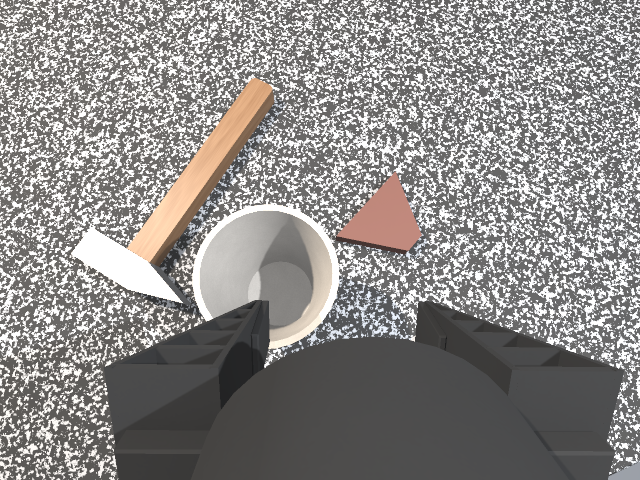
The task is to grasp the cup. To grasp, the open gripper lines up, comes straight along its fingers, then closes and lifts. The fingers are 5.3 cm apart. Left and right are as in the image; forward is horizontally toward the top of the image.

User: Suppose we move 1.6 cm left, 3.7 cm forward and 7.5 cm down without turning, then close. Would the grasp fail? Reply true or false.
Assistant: false

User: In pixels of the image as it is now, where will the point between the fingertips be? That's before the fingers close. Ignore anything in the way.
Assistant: (305, 262)

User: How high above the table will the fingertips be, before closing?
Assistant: 7.3 cm

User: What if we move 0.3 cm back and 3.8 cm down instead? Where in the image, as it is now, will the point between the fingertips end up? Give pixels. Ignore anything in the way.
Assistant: (337, 332)

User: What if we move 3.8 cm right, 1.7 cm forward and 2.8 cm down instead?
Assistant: (423, 286)

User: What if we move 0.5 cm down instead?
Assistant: (341, 322)

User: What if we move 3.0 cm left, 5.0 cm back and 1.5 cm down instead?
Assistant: (260, 465)
